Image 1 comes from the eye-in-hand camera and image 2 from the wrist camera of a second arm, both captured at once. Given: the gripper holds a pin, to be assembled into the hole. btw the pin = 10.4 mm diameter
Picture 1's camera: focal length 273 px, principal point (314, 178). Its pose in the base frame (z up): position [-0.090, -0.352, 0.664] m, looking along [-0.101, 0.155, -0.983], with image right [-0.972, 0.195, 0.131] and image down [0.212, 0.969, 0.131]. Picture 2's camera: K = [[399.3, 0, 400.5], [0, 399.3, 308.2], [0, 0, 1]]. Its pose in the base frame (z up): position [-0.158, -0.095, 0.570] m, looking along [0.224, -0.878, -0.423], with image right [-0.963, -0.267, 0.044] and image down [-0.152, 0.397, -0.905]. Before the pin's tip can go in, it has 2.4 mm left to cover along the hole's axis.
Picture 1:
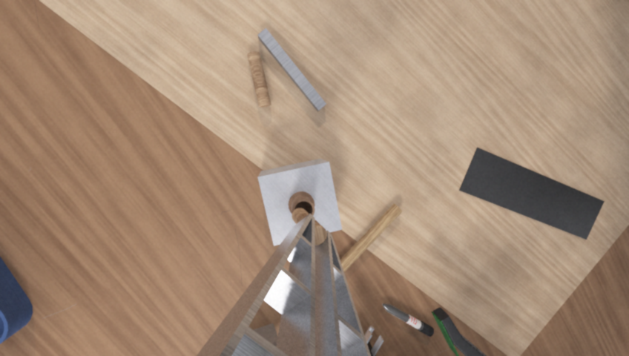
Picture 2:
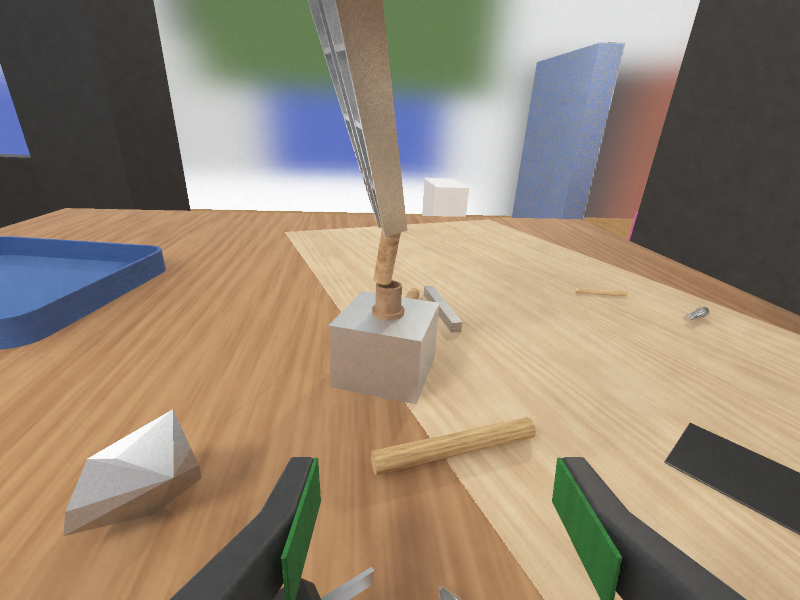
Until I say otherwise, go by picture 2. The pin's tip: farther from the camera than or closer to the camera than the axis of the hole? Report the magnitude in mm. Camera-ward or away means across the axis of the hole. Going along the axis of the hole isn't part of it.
closer, 1.0 mm
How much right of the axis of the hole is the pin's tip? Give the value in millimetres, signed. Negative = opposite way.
-4.1
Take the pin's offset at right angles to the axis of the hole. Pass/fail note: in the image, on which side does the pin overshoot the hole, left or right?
Left
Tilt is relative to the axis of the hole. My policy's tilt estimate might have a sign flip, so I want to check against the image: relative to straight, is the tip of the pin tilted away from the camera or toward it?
The tip is tilted away from the camera.
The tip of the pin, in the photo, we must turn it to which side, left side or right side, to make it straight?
right
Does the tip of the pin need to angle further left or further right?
Further right
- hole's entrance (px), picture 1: (303, 210)
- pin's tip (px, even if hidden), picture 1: (299, 215)
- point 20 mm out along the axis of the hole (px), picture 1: (306, 218)
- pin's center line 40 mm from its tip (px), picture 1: (317, 234)
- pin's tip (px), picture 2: (382, 281)
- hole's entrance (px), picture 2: (389, 284)
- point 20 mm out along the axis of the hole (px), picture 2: (390, 251)
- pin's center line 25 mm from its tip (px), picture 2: (389, 240)
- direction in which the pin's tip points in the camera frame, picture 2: [-0.19, 0.86, 0.48]
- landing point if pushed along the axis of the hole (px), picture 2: (382, 285)
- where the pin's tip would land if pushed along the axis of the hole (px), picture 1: (299, 214)
